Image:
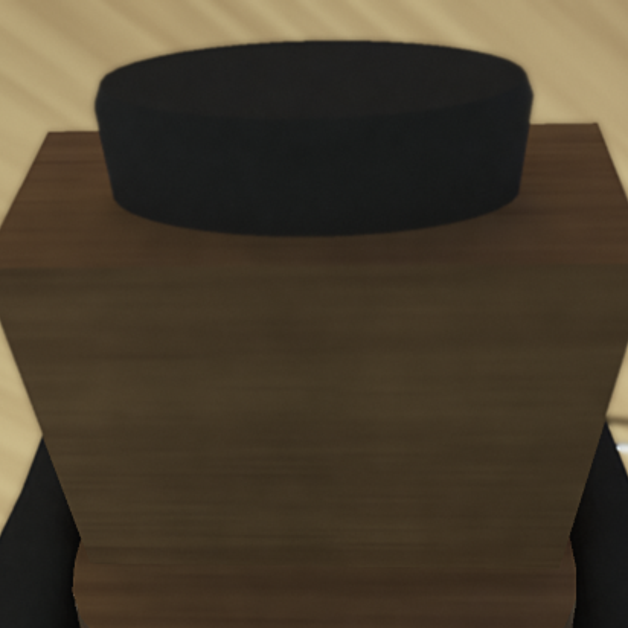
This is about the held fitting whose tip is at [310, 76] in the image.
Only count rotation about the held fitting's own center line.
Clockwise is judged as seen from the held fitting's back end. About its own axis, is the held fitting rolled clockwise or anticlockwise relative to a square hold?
anticlockwise
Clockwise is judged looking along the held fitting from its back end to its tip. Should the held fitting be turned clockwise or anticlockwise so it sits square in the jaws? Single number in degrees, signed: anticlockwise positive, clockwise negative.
-2
